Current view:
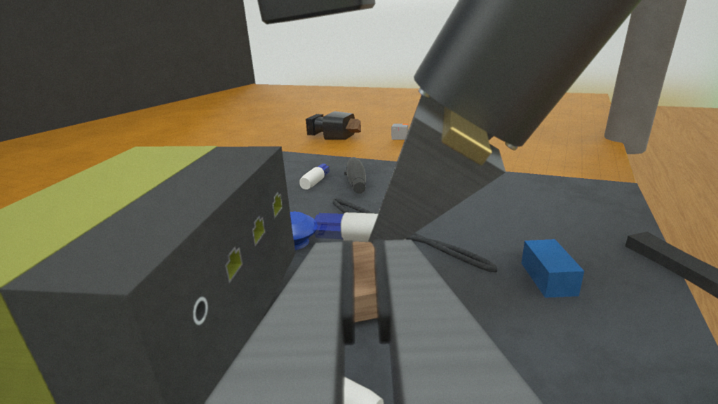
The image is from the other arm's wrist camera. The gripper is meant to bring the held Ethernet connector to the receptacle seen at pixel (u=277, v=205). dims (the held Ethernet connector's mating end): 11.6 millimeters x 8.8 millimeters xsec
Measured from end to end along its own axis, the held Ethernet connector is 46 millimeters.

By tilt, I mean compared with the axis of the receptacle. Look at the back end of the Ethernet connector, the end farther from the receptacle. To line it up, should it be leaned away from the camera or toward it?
Away

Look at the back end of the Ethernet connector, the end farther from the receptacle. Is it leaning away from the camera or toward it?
Toward it

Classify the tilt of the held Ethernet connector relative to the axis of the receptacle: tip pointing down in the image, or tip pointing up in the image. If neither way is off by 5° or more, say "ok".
ok

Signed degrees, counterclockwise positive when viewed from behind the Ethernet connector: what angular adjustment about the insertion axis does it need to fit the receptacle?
-21

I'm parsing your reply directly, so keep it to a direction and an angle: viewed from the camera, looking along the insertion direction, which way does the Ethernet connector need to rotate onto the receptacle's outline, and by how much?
clockwise 21°
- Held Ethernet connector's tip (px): (317, 225)
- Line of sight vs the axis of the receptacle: 71°
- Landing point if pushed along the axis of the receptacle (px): (278, 224)
